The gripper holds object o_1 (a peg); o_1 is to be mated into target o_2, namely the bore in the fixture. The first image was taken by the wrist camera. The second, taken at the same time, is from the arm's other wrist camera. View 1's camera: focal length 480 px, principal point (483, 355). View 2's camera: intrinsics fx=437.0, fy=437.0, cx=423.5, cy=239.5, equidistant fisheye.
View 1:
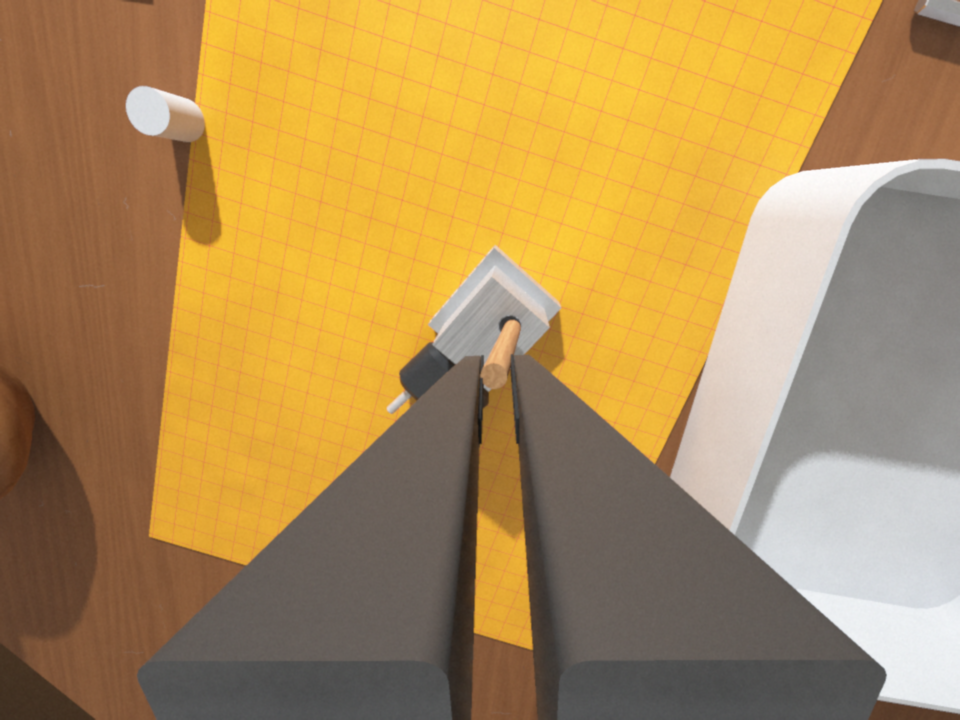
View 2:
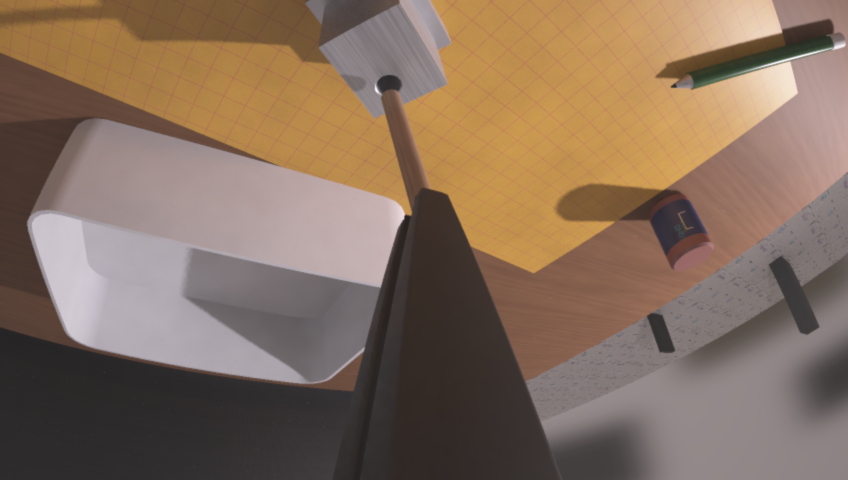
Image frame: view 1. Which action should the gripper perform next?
Swing the peg's tail end 4° to the right and 5° toward the bottom of the picture, pivoting on its tip. Move the peg 0.9 mm to the left. Then push it straight in.
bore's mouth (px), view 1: (510, 326)
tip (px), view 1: (512, 328)
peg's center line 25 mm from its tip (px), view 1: (507, 342)
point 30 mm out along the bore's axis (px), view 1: (509, 350)
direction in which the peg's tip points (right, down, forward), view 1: [0.13, -0.22, 0.97]
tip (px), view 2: (390, 97)
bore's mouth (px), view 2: (388, 86)
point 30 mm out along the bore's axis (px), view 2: (395, 145)
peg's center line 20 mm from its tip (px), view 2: (401, 134)
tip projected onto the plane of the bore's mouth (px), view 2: (389, 88)
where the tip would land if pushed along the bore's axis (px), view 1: (512, 325)

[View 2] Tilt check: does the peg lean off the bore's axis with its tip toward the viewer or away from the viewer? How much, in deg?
1° away
